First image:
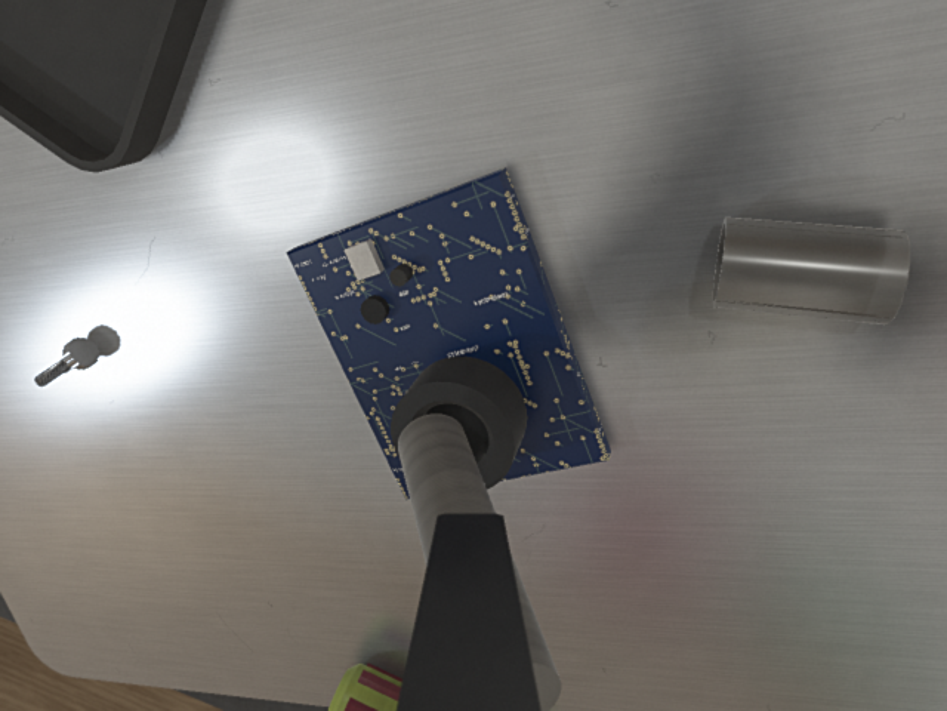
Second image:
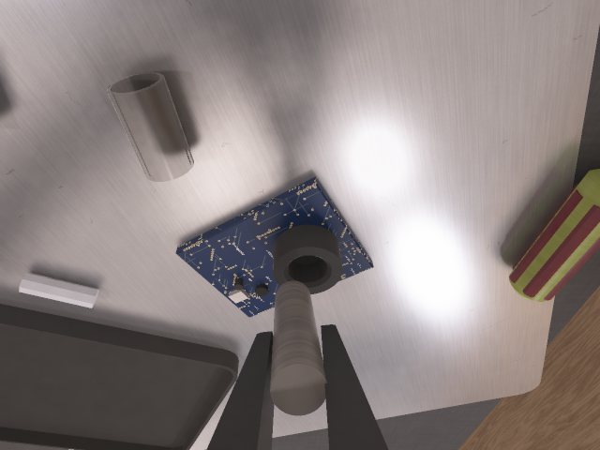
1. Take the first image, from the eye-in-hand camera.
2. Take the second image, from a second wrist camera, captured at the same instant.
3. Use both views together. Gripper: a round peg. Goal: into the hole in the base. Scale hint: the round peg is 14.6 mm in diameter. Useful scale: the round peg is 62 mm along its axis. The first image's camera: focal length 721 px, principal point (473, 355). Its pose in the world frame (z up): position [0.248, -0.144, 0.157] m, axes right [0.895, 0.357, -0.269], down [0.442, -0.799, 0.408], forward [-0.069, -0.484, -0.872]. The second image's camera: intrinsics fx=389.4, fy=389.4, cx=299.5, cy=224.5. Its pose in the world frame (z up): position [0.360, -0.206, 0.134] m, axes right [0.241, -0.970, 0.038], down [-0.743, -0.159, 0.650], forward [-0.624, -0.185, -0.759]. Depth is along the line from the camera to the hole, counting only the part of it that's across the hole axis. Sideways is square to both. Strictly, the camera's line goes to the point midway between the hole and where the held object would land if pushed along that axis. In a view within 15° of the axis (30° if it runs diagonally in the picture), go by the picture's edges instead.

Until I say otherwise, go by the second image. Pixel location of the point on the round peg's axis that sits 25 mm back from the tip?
(294, 325)
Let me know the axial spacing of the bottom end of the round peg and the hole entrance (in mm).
12.7
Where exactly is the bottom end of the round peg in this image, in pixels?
(292, 297)
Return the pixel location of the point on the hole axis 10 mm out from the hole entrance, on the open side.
(309, 290)
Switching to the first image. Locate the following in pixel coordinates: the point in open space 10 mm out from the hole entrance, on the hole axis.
(437, 463)
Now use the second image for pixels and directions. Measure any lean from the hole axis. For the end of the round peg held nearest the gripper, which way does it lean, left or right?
right
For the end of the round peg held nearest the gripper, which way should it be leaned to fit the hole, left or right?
left
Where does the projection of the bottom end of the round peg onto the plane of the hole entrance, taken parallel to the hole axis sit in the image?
(292, 274)
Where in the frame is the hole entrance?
(307, 272)
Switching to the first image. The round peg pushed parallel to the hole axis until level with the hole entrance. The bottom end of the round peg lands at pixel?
(449, 414)
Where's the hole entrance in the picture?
(451, 440)
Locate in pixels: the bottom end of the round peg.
(431, 442)
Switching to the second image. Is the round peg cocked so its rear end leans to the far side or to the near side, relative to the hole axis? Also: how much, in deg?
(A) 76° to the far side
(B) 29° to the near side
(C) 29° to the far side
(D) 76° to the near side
B
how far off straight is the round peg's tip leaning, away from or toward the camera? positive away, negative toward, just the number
+29°
